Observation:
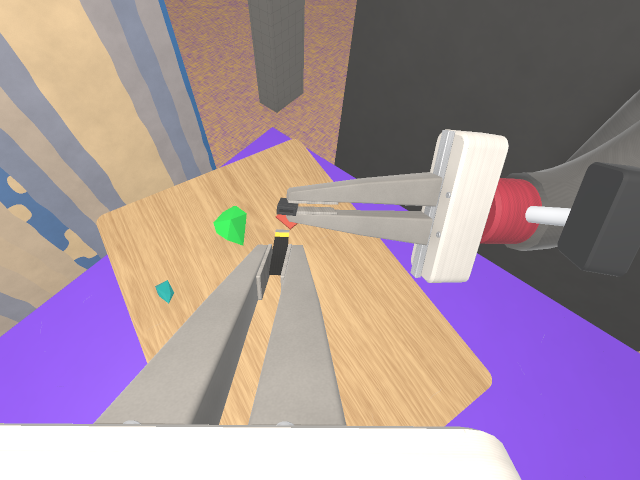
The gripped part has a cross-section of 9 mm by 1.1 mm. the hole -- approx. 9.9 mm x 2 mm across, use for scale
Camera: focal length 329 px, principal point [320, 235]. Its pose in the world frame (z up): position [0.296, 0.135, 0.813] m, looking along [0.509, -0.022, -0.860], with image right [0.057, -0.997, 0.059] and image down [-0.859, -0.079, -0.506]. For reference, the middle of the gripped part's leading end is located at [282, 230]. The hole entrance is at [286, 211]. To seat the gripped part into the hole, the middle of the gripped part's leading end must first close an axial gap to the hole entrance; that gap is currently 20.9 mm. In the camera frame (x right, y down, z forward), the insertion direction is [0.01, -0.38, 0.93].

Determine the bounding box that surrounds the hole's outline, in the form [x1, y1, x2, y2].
[279, 209, 293, 213]

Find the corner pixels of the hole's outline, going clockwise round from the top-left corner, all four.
[279, 209], [293, 210], [293, 213], [279, 211]

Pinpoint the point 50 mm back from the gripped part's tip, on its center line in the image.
[277, 271]

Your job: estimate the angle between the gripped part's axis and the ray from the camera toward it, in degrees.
26°

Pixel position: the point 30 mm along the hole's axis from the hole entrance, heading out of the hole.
[281, 225]

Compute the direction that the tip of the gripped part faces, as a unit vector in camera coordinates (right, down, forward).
[-0.05, -0.46, 0.89]

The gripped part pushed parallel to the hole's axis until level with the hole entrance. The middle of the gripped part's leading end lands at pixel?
[285, 220]

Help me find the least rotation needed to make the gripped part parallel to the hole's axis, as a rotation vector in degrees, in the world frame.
[-2, 5, -3]

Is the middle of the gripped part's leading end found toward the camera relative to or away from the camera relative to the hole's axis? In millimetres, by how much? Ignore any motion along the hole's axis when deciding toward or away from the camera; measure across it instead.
away, 7 mm

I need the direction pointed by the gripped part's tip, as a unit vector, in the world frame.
[0.84, 0.07, -0.54]

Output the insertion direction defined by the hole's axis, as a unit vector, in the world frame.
[0.79, 0.00, -0.61]

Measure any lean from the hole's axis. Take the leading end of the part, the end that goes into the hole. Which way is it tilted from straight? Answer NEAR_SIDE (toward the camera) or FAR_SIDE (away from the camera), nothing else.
NEAR_SIDE
